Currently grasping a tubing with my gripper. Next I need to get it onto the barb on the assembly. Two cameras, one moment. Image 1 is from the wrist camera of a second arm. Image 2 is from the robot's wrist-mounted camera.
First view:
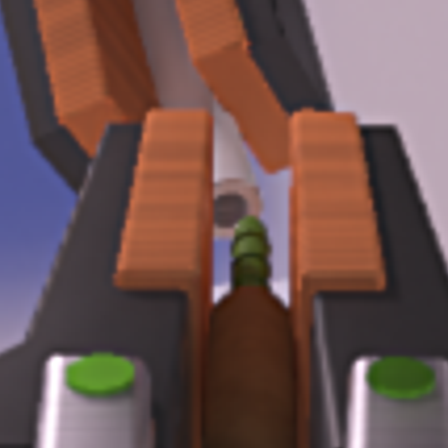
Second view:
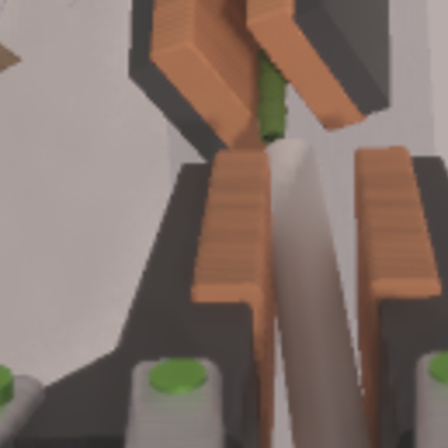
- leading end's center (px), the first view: [228, 210]
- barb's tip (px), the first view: [251, 230]
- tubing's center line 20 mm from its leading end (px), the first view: [198, 116]
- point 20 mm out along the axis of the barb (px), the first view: [251, 160]
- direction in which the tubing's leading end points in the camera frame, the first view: [0.20, 0.51, -0.84]
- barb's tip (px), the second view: [272, 137]
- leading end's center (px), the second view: [288, 160]
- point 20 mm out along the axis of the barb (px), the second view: [271, 265]
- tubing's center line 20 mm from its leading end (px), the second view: [304, 265]
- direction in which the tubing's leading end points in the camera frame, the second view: [-0.11, -0.59, 0.80]
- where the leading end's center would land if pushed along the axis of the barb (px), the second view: [288, 131]
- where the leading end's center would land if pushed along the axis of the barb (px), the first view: [227, 229]
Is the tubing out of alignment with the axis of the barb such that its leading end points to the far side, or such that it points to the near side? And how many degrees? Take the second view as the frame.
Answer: 15 degrees to the far side
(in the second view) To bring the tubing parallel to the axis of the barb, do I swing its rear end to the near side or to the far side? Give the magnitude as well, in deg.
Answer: 15 degrees to the far side
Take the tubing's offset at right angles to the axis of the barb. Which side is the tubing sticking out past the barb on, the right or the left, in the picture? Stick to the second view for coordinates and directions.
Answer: right
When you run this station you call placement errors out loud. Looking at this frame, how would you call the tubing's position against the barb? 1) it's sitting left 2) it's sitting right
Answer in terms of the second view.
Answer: 2
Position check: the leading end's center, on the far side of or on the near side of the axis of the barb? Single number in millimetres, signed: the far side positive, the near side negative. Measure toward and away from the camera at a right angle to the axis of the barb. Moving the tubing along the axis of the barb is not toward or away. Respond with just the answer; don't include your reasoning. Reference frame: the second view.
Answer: -1.3
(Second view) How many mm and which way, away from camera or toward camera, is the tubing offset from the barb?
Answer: 1.3 mm toward the camera.
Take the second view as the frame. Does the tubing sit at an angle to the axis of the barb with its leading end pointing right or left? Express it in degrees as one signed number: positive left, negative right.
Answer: 5
